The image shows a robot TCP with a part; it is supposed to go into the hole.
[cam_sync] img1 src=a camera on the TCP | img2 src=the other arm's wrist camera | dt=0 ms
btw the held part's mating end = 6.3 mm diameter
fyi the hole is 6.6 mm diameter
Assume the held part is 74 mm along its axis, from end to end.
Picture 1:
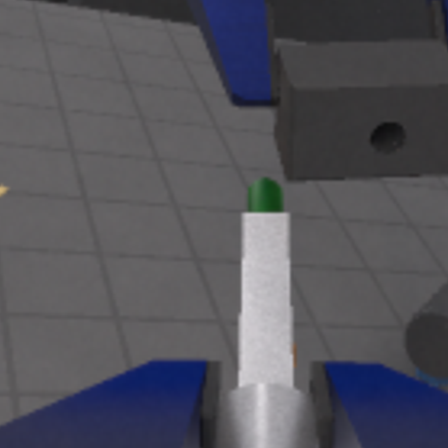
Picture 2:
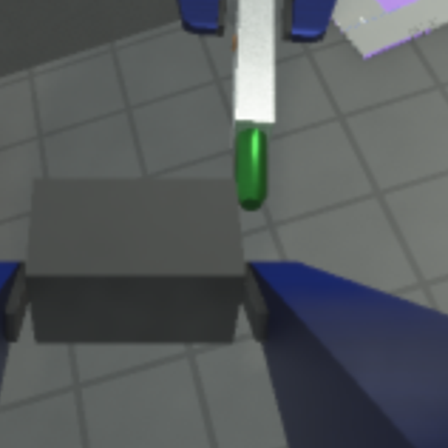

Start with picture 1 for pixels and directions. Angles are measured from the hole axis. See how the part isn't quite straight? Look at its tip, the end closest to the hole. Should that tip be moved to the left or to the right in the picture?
Left
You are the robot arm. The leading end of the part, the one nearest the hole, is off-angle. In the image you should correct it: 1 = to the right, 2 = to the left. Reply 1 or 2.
2
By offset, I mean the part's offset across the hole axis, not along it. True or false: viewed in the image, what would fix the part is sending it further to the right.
True
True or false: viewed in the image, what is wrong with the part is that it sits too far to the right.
False
